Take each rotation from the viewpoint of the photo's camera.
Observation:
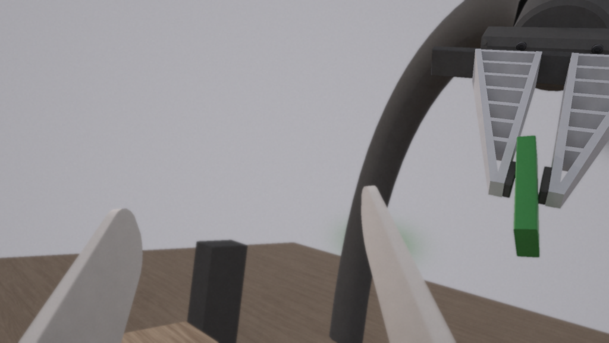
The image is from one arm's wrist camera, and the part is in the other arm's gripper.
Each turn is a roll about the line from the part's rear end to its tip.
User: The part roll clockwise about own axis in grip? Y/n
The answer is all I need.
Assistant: no
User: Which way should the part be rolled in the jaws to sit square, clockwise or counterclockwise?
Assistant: clockwise
